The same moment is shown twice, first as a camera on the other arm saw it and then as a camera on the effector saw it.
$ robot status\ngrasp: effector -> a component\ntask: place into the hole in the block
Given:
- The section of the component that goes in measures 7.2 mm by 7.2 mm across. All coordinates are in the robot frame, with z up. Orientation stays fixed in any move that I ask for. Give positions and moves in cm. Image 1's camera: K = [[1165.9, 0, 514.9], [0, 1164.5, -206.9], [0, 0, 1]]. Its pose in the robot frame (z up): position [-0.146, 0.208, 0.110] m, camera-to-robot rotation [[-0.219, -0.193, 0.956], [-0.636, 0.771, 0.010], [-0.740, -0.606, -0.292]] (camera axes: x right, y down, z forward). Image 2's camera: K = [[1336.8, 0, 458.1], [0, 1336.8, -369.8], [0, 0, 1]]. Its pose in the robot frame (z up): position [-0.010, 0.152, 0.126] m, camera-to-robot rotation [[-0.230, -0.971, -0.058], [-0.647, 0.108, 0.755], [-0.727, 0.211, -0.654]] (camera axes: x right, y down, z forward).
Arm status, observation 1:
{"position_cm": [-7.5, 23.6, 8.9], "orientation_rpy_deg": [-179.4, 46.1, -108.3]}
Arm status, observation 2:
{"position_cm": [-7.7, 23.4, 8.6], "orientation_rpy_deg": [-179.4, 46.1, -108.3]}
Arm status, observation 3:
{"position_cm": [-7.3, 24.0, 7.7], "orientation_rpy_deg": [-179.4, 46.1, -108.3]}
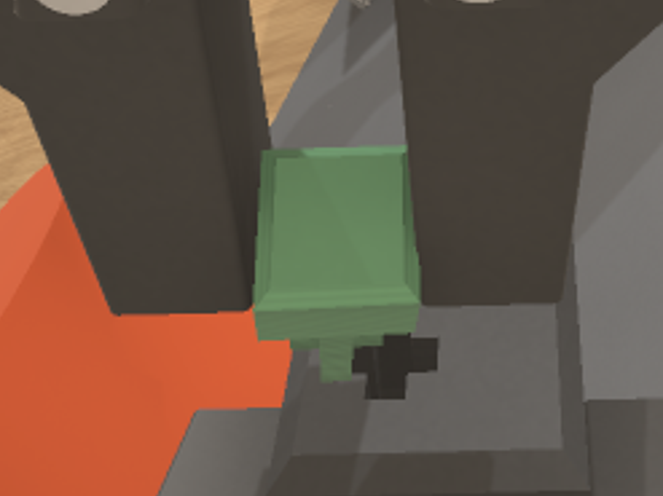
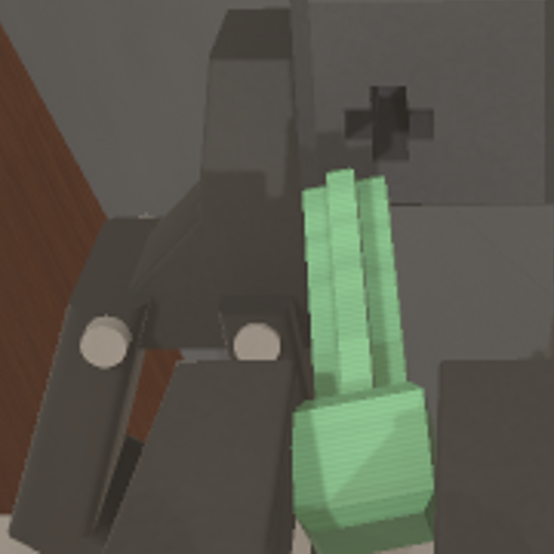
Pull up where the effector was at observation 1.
[-7.5, 23.6, 8.9]
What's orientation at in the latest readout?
[-179.4, 46.1, -108.3]
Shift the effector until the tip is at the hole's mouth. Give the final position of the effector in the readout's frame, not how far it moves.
[-7.0, 24.1, 7.1]
